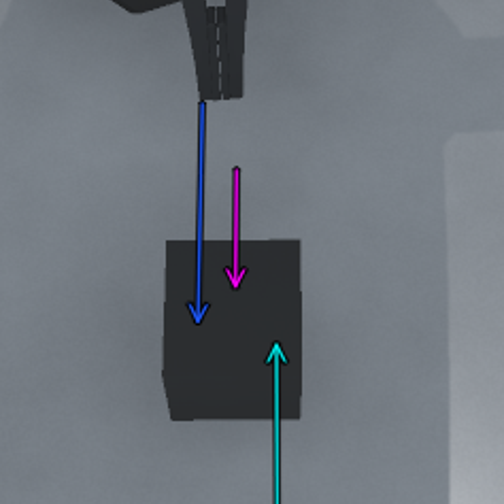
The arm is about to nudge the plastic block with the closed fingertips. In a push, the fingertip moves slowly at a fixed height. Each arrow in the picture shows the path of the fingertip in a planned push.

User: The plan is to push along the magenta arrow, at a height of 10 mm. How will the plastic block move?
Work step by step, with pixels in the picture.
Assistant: The push goes from (236, 169) to (235, 286).
In the picture, it goes mostly down.
The center of mass is at (234, 332). Projected to the push's height, it's at (234, 338).
The push's line passes through the center of mass.
Pushing down, through the center of mass, slides it with almost no turn.
Answer: It slides along with almost no turn.
